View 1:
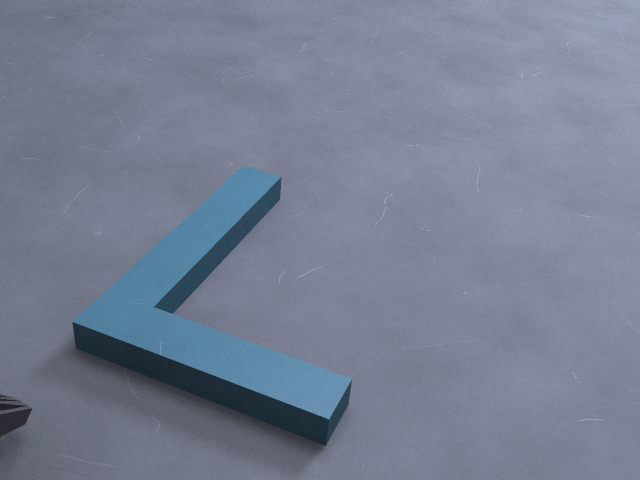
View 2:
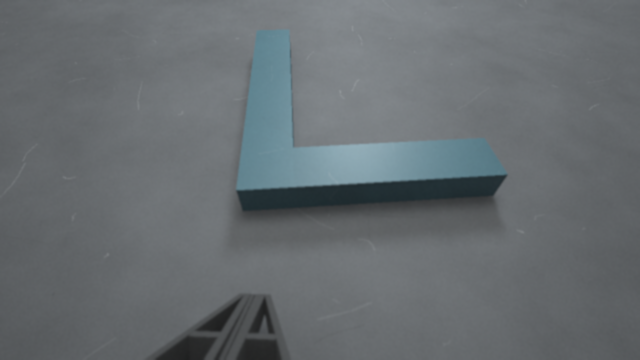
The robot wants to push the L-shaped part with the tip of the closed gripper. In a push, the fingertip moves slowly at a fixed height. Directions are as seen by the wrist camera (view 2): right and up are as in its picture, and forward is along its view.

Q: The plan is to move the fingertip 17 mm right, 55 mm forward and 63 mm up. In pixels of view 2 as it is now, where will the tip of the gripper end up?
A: (311, 135)

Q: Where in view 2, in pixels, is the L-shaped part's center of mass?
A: (311, 121)

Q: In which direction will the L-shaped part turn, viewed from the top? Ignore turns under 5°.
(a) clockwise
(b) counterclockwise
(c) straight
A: c

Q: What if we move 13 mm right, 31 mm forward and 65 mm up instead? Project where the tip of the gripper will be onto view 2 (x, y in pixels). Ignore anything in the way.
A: (300, 123)

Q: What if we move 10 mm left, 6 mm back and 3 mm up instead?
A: (219, 301)

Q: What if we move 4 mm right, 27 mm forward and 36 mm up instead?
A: (279, 189)

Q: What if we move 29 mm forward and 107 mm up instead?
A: (269, 21)

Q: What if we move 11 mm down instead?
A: (255, 336)

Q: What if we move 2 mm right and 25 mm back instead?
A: (243, 342)
